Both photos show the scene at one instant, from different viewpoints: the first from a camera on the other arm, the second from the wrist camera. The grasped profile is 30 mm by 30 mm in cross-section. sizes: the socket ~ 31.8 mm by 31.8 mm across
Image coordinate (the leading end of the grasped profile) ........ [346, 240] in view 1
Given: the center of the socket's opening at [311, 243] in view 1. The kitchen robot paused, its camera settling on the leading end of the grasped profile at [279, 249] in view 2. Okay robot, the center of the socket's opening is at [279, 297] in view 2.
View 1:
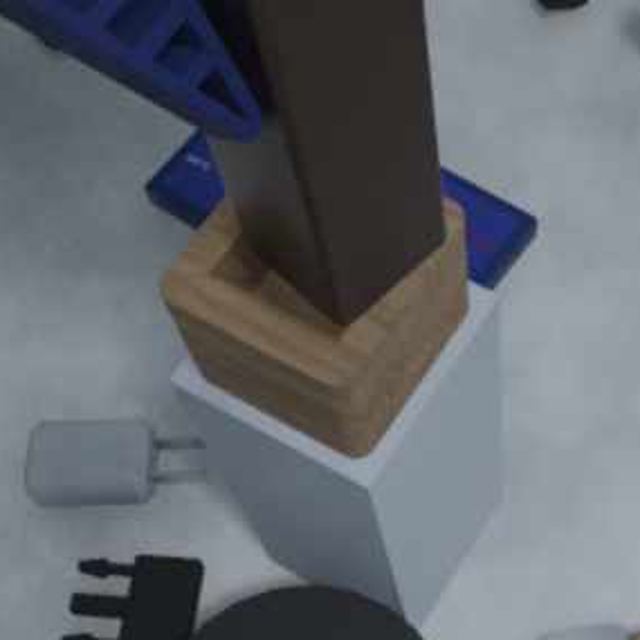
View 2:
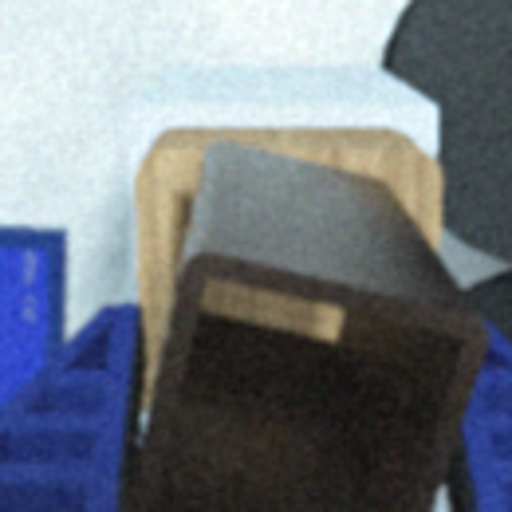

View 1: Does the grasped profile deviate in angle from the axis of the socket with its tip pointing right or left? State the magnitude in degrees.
1° right

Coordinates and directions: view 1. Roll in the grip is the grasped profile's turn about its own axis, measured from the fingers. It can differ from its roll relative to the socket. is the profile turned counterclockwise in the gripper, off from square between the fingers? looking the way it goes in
no

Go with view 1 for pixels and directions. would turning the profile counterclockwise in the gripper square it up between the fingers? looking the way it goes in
yes

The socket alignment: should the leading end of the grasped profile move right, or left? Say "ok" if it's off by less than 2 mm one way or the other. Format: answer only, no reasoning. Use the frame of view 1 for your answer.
left

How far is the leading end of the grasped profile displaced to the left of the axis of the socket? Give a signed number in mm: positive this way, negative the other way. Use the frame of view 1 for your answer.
-7.1

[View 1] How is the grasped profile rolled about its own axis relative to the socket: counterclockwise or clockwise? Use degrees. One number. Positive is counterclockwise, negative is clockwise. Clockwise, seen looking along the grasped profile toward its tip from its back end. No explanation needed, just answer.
-14

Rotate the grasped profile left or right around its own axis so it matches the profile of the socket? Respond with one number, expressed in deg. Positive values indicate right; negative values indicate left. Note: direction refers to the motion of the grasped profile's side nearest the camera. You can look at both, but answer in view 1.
14

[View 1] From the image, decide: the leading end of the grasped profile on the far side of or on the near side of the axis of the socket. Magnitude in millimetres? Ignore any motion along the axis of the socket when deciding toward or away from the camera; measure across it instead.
6.6 mm to the near side
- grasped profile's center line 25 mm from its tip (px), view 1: [325, 150]
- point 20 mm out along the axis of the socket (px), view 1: [293, 176]
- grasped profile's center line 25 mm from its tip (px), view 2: [285, 291]
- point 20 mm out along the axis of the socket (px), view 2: [282, 332]
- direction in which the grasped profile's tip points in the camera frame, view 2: [0.00, -0.35, 0.94]
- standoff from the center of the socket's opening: 6.9 mm
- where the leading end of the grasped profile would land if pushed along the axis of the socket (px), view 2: [278, 240]
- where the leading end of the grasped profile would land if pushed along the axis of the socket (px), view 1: [351, 261]

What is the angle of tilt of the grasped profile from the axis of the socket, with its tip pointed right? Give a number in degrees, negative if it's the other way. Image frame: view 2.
0
